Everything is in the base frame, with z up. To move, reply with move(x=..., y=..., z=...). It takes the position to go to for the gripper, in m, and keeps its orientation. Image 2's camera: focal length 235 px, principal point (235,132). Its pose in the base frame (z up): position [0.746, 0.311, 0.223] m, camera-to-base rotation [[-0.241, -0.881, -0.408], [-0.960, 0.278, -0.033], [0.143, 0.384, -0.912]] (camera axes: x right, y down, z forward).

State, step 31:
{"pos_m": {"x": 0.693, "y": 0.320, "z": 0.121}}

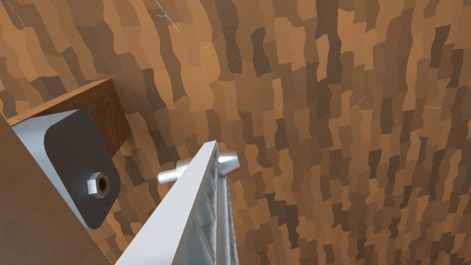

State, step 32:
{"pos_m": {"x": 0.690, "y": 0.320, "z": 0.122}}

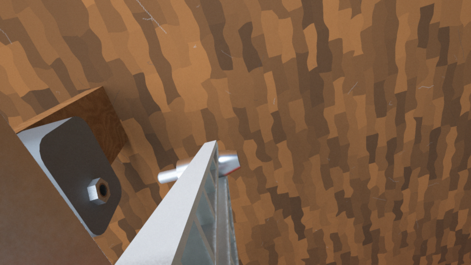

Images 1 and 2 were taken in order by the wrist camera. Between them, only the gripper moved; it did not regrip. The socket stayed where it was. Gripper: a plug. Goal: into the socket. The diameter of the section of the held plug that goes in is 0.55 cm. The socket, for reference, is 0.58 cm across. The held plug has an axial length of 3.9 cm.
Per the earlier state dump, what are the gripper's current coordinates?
{"x": 0.690, "y": 0.320, "z": 0.122}

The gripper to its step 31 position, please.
move(x=0.693, y=0.320, z=0.121)

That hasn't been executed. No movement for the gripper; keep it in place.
move(x=0.690, y=0.320, z=0.122)
